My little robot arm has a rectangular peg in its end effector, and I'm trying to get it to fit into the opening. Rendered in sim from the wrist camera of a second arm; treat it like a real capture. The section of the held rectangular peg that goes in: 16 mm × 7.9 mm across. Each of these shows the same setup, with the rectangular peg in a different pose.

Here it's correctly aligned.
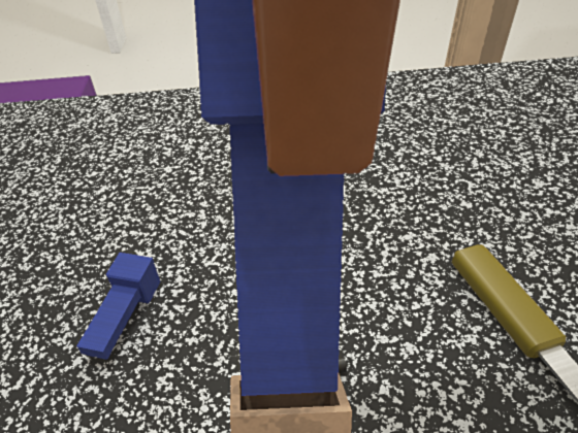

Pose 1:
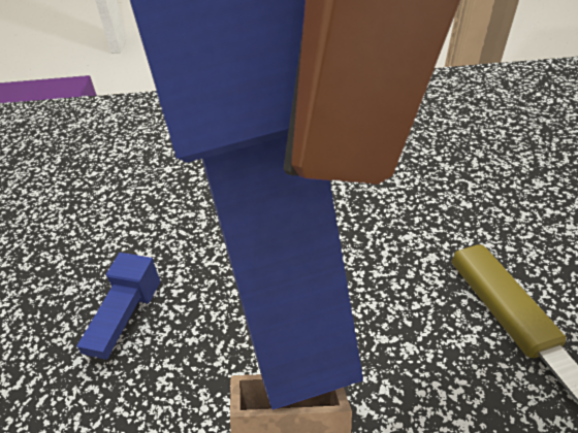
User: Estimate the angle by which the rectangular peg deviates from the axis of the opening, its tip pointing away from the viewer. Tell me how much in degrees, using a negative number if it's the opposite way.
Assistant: 6
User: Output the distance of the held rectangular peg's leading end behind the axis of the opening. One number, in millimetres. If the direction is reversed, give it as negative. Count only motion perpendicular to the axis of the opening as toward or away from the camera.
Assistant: 0
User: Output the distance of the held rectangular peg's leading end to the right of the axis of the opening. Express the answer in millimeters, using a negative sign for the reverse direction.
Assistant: 4
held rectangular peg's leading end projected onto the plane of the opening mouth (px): x=311, y=393
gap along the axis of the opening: 3 mm
